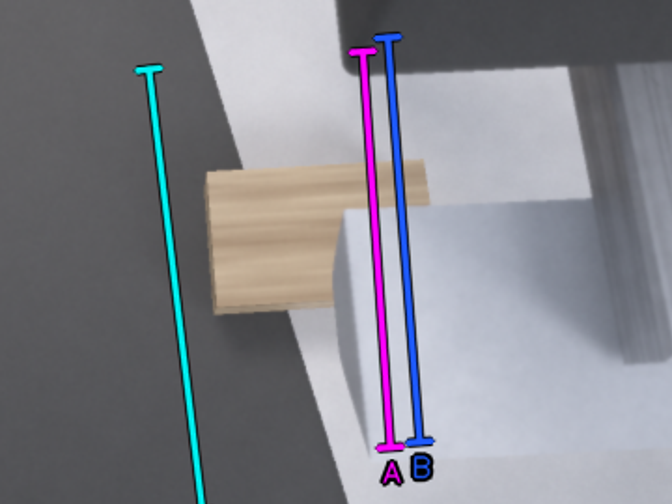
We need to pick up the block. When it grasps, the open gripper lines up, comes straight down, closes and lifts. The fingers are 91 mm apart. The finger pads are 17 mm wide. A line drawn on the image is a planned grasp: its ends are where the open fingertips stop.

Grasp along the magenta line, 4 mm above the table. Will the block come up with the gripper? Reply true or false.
true
